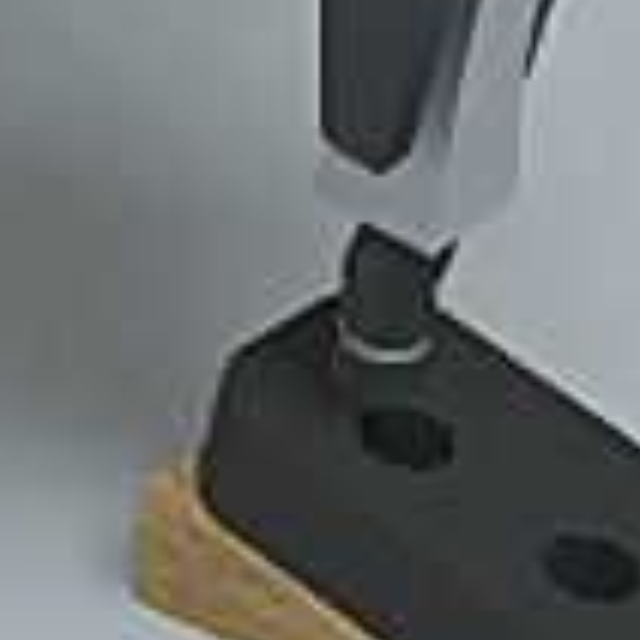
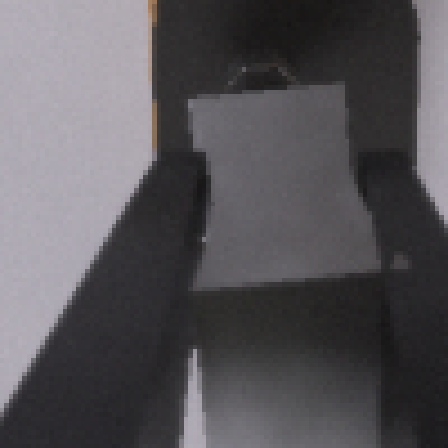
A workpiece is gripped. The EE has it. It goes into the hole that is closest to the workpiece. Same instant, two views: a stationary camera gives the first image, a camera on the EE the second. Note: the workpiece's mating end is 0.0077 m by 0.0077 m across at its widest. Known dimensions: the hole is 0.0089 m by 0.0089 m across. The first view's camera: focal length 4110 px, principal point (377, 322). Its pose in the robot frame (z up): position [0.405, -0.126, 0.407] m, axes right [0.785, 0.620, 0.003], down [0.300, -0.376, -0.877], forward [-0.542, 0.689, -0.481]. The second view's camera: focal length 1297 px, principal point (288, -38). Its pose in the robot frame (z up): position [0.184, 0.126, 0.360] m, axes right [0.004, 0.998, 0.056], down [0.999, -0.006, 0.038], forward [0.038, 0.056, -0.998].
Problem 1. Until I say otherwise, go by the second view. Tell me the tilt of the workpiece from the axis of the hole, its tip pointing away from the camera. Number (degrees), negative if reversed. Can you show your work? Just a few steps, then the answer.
If it were straight, the workpiece would be seen about 24° from end-on
It's seen about 19° from end-on
Its back end leans 24 - 19 = 5° nearer to the camera, so its tip points further from the camera
Answer: 5
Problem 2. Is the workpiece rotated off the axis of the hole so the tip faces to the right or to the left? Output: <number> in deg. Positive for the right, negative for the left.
-2
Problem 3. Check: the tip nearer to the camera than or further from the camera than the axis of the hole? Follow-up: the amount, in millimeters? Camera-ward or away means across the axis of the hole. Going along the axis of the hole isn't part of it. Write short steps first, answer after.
The second view: tip at (259, 84), hole at (259, 114)
The first view: tip at (372, 385), hole at (406, 435)
Let g be the gap along the axis, d the offset away from the second view's camera, and s the offset to the right in the second view
s ≈ 0.3 mm
In the second view it looks -3.2 mm out along the axis: 0.42 g + 0.91 d = -3.2
In the first view it looks 3.5 mm out along the axis: 0.78 g - 0.25 d + 0.58 s = 3.5
Solving: g = 2.7 mm, d = -4.8 mm
Answer: 4.8 mm nearer
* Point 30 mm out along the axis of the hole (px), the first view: (484, 177)
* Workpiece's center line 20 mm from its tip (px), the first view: (411, 204)
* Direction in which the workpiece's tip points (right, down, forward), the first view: [-0.17, 0.81, 0.56]
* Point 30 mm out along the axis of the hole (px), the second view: (271, 257)
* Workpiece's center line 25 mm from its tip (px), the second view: (275, 175)
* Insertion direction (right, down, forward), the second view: [-0.06, -0.31, 0.95]
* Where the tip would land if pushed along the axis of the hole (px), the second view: (258, 74)
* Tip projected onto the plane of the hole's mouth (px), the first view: (366, 407)
